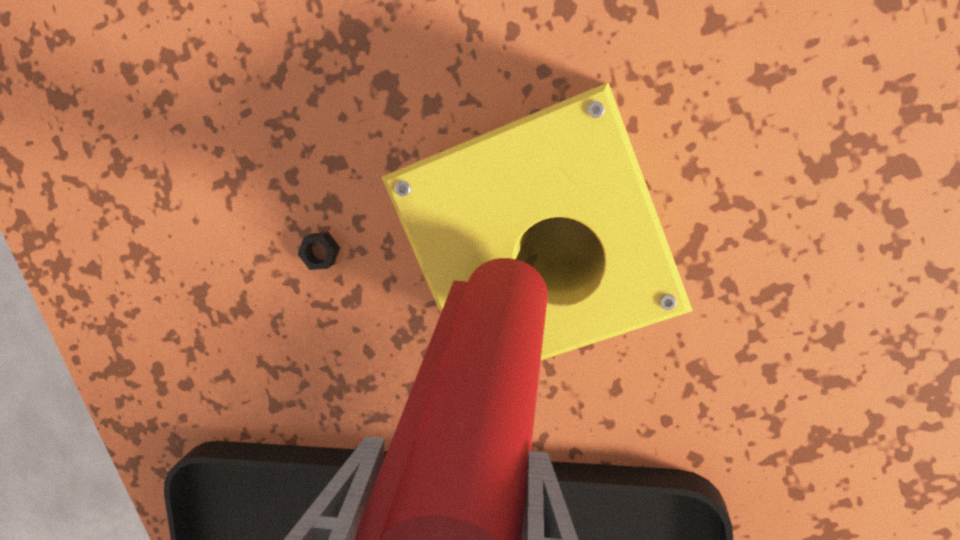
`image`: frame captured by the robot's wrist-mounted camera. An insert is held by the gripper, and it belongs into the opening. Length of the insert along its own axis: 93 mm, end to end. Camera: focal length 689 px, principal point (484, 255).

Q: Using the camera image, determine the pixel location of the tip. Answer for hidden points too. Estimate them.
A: (506, 294)
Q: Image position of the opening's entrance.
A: (558, 261)
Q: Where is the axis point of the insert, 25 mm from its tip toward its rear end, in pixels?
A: (496, 342)
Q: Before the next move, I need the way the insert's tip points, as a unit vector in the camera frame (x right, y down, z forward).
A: [0.13, -0.42, 0.90]
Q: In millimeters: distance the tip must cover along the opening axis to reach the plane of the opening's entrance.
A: Can't tell exactly from nearly end-on: probably 4 to 25 mm. A look from the side would settle it.
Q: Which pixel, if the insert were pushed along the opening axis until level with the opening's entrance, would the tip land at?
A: (511, 285)
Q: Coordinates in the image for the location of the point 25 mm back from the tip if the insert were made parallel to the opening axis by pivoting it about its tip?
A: (493, 324)
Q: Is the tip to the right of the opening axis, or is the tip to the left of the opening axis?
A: Left
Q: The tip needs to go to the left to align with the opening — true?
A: No
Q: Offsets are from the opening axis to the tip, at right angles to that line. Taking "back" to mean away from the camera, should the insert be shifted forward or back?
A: forward
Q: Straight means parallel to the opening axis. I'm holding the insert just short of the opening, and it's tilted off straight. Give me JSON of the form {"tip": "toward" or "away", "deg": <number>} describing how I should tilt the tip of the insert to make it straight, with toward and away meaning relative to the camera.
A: {"tip": "away", "deg": 10}
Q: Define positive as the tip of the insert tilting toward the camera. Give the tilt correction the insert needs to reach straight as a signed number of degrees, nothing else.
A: -10
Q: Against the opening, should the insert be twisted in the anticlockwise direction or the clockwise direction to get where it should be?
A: anticlockwise
